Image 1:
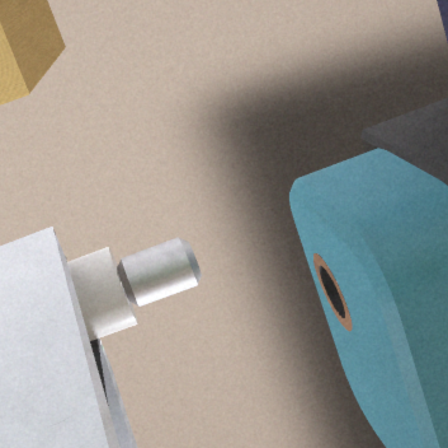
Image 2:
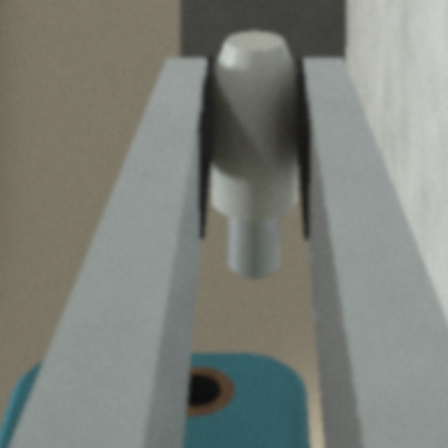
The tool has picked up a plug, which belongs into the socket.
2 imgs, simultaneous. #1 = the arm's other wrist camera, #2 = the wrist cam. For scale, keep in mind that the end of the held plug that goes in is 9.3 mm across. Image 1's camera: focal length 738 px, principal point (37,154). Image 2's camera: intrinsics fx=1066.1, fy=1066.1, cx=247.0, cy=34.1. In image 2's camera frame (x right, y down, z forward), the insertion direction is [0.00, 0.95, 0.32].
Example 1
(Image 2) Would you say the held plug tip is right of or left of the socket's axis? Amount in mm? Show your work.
Leading end at (254,269), socket at (195,390)
Gap along the axis ≈ 19.5 mm
Pushed straight in, it lands at (253,361)
Its miss has a component of 58.8 px right
Scale that way ≈ 5.47 px/mm
Offset = 58.8 / 5.47 = 10.7 mm
Final answer: 10.7 mm right

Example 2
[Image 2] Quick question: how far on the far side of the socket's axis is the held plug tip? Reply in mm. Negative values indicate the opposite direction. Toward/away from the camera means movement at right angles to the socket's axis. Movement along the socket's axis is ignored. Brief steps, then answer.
Image 2: leading end at (254,269), socket at (195,390)
Image 1: leading end at (195,258), socket at (332,291)
Let g be the gap along the axis, d the offset away from image 2's camera, and s the offset to the right in image 2
s ≈ 10.8 mm
In image 2 it looks 20.4 mm out along the axis: 0.8 g + 0.6 d - 0.02 s = 20.4
In image 1 it looks 19.5 mm out along the axis: 0.98 g + 0.16 d - 0.09 s = 19.5
Solving: g = 19.5 mm, d = 8.3 mm
Final answer: 8.3

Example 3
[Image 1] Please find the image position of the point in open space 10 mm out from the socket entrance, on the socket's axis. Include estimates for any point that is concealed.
(276,311)

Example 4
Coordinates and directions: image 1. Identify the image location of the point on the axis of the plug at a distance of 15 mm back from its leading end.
(118,286)

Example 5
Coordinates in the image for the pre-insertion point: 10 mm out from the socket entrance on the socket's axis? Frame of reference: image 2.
(194,342)

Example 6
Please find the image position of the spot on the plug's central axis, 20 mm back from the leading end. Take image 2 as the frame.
(254,169)

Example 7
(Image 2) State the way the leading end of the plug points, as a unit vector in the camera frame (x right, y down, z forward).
[0.00, 0.95, 0.32]

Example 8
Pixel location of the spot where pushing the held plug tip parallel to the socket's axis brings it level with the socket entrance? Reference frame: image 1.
(297,220)
